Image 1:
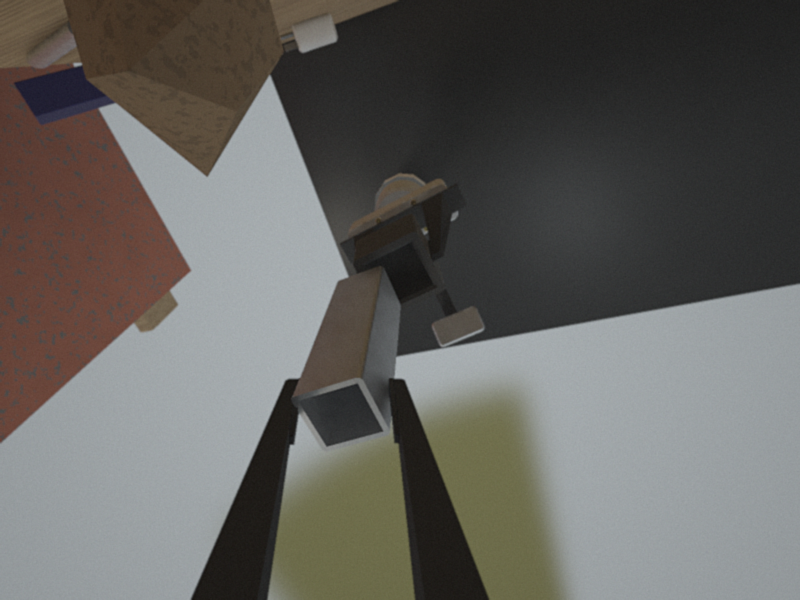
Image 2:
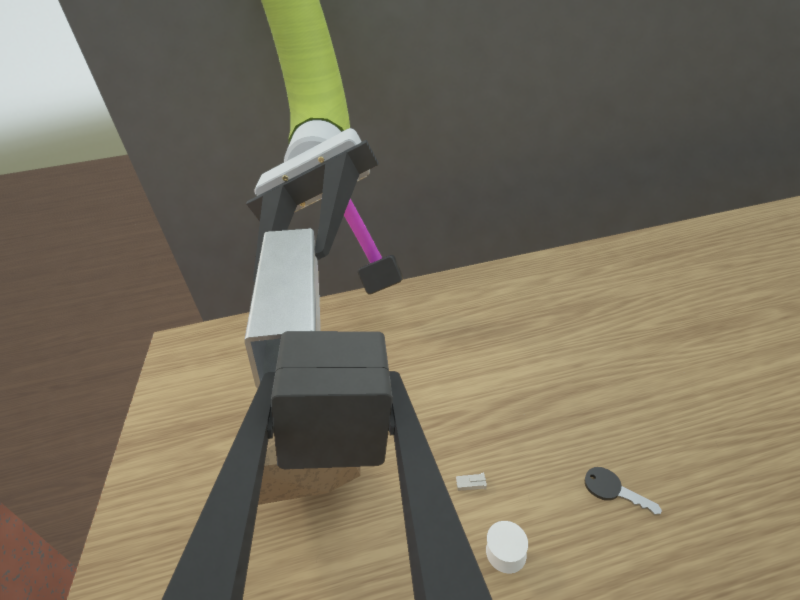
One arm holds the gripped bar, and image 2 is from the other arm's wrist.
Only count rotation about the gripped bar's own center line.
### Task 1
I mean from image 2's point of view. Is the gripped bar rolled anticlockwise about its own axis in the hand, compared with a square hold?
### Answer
no
